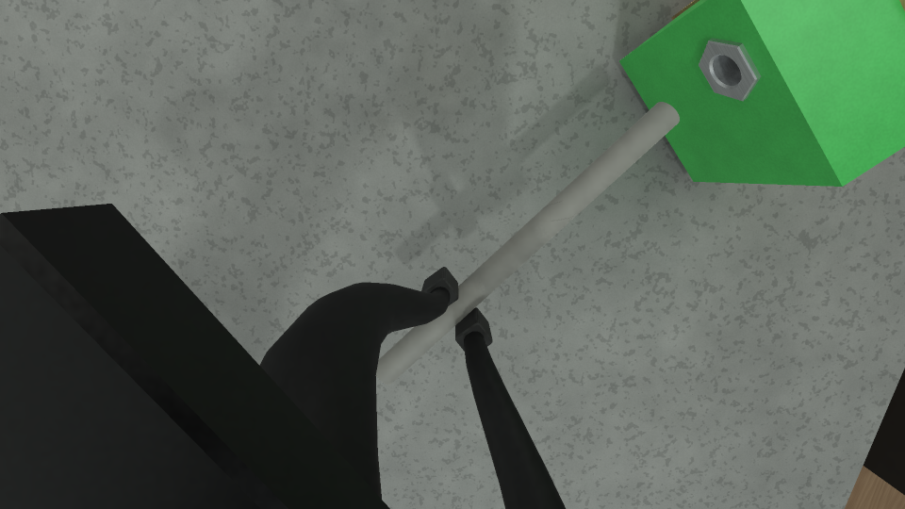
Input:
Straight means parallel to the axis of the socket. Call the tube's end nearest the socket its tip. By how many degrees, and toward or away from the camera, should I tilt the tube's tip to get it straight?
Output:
3 degrees, toward the camera.
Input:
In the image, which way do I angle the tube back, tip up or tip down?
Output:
Tip down
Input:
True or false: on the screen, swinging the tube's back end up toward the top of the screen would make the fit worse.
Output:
False
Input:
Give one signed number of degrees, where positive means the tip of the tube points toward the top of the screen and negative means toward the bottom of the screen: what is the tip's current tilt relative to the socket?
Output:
7
